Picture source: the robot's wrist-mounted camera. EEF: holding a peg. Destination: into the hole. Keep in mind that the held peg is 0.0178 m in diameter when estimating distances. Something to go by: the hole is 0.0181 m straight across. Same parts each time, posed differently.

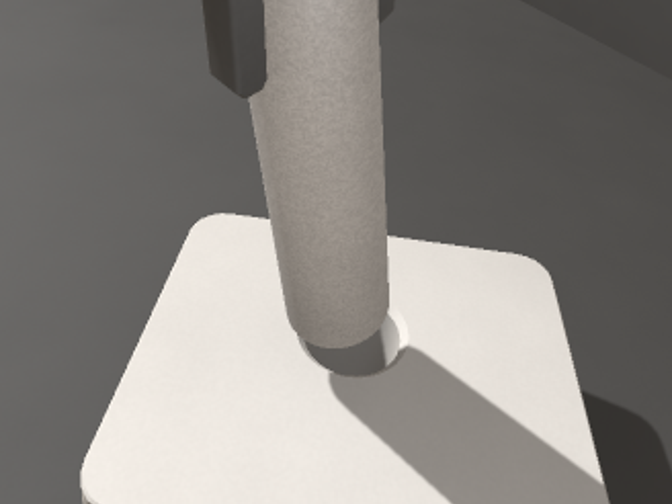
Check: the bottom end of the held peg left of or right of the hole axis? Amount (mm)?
left, 3.4 mm

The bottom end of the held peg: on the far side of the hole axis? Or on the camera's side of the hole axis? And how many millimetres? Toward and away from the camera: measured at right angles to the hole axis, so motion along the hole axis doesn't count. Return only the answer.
camera's side, 5.2 mm

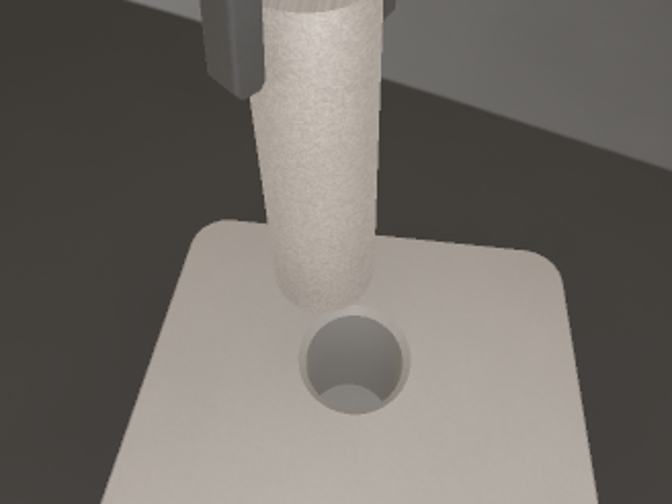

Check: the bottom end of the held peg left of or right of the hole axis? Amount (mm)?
left, 6.5 mm

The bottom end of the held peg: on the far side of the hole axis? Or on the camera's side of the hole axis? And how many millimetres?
far side, 8.1 mm

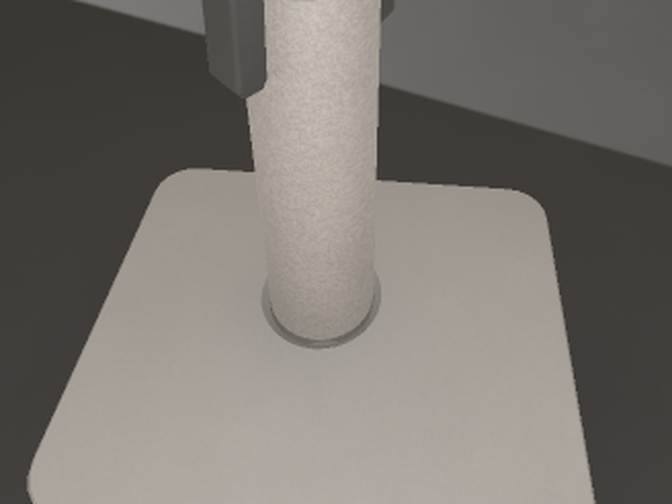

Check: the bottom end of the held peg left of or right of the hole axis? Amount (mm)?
right, 0.1 mm

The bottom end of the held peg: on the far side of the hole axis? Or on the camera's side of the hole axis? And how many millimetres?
camera's side, 0.1 mm

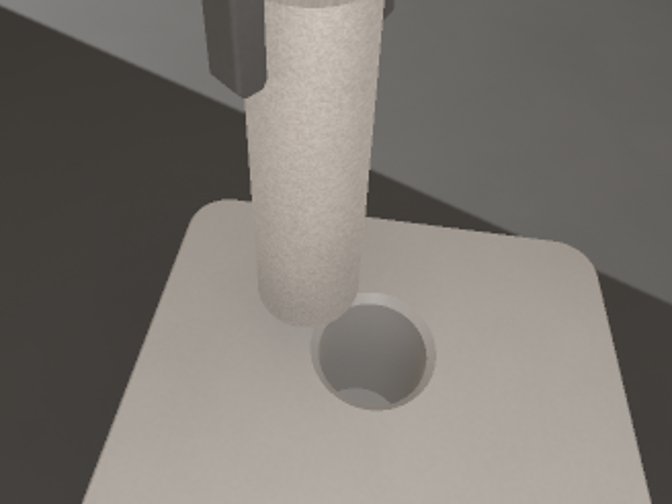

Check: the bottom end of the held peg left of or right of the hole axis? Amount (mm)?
left, 12.5 mm

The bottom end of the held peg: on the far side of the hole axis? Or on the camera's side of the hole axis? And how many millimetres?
far side, 10.4 mm
